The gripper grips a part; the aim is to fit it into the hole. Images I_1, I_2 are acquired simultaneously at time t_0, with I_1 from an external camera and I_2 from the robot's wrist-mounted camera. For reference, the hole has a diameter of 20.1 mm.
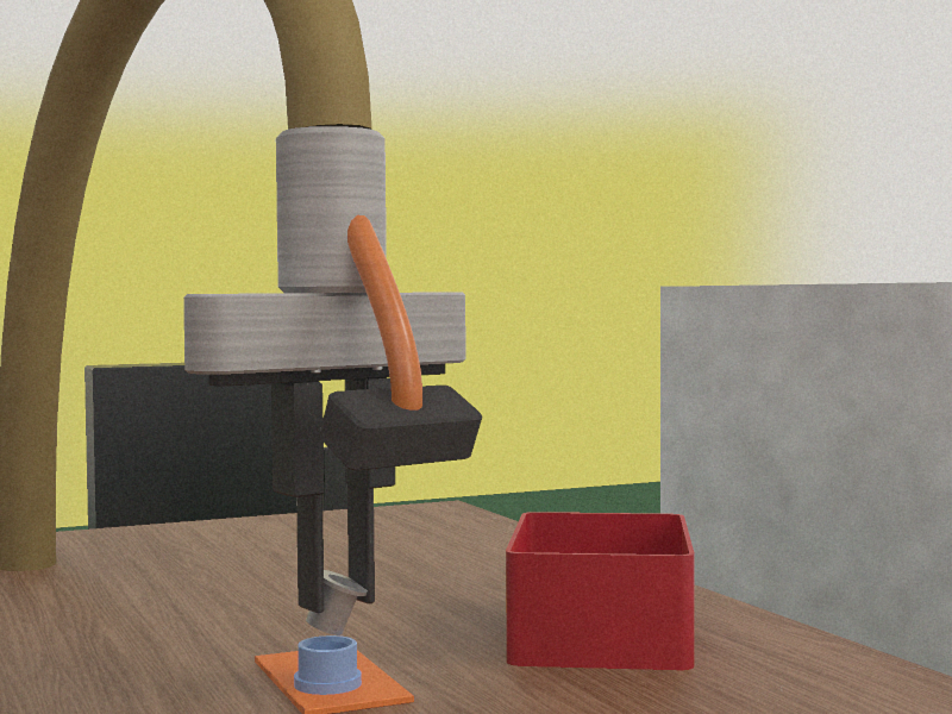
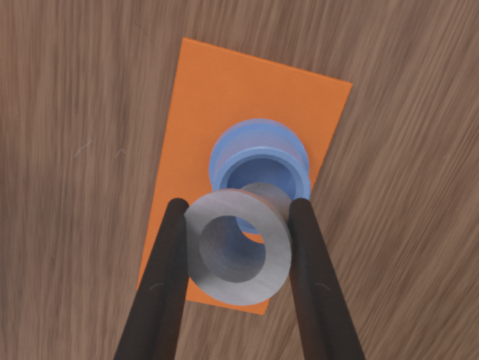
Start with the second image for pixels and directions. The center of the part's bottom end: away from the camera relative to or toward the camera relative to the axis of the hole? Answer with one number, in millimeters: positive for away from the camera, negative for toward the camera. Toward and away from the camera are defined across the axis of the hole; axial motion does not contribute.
3

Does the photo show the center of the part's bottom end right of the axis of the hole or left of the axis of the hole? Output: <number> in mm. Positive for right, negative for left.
-1

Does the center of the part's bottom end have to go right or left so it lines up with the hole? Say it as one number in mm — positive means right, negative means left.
1

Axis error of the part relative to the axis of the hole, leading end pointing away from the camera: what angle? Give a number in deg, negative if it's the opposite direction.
15

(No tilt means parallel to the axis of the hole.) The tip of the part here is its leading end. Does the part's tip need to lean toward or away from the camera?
It needs to lean toward the camera.

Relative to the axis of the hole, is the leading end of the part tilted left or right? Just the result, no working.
right

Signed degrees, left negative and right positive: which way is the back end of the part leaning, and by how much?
-17°
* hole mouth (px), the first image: (327, 643)
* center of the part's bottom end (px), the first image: (323, 626)
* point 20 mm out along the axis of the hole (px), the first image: (326, 601)
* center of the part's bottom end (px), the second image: (261, 216)
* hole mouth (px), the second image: (261, 193)
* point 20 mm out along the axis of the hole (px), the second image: (265, 233)
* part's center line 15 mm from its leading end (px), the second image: (244, 235)
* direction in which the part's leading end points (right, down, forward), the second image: [0.33, -0.20, 0.92]
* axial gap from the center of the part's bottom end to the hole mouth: 7 mm
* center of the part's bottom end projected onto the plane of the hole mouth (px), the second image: (260, 203)
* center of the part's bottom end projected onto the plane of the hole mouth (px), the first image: (324, 641)

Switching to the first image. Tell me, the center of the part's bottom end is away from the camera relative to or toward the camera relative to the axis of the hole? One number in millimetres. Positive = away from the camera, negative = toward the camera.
3
